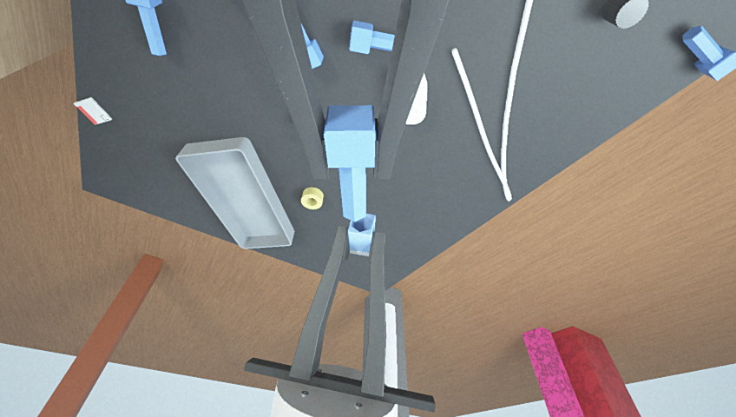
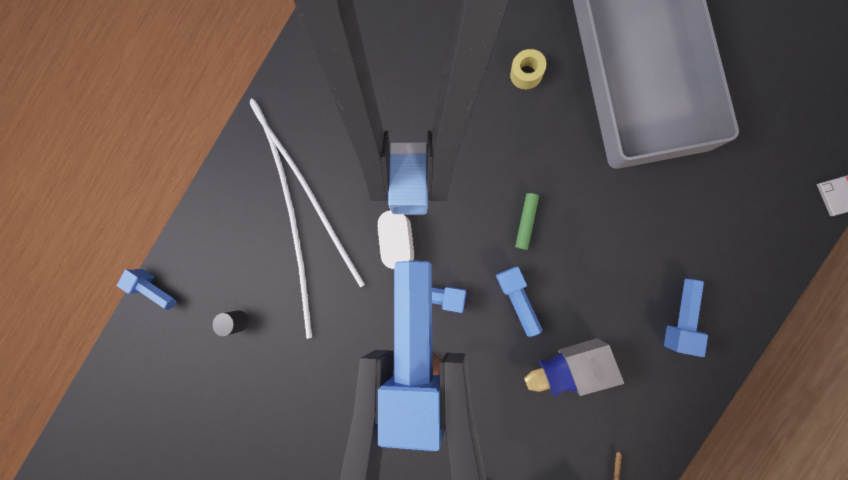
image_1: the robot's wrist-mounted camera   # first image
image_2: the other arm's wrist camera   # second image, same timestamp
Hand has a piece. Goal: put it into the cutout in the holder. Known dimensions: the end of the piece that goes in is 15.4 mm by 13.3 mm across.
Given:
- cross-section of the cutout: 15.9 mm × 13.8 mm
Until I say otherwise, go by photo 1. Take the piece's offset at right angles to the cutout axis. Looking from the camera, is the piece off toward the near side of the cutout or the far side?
Near side
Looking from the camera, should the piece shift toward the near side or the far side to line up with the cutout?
Far side
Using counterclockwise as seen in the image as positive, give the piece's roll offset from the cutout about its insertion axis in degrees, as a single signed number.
11
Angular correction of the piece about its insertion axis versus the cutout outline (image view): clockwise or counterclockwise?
clockwise
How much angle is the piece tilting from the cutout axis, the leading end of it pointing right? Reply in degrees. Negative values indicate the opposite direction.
1
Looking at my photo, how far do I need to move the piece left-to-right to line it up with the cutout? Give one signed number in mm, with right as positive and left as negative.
+4.5 mm
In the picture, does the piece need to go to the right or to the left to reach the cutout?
It needs to go to the right.
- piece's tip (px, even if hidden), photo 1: (354, 212)
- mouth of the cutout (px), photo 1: (361, 223)
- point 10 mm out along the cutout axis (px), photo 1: (361, 213)
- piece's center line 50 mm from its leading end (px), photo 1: (351, 145)
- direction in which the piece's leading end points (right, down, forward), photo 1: [0.01, 0.64, 0.77]
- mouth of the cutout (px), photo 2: (408, 209)
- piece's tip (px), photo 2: (413, 262)
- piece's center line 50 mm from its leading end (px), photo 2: (414, 393)
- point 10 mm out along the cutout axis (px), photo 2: (408, 232)
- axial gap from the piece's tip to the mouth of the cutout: 23.7 mm
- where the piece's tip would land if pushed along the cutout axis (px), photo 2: (413, 203)
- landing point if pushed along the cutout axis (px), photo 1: (355, 235)
